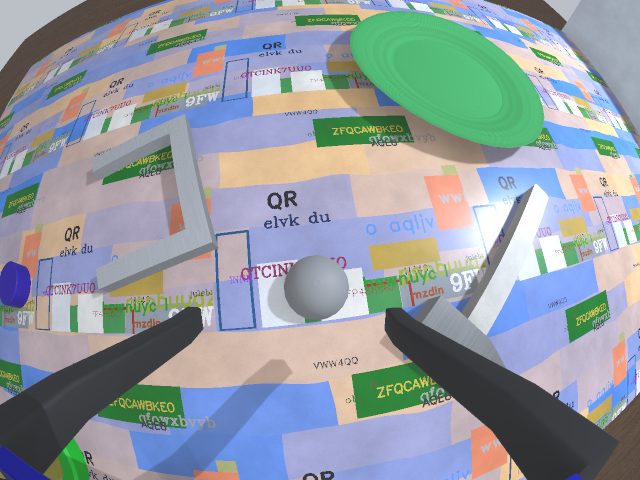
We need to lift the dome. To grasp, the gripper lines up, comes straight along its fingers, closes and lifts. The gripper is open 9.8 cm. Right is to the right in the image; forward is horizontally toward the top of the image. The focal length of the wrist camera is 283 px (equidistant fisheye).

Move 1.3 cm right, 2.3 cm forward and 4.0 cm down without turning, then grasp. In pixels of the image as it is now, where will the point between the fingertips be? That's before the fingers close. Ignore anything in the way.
(316, 290)

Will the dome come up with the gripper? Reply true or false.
false

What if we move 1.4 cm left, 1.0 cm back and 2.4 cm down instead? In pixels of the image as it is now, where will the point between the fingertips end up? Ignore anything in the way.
(270, 338)

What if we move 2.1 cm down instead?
(294, 323)

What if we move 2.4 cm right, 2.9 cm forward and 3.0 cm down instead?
(332, 277)

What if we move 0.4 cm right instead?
(298, 322)

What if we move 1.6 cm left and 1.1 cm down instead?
(263, 322)

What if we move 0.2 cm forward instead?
(291, 319)

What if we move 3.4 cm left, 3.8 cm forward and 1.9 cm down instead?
(240, 259)
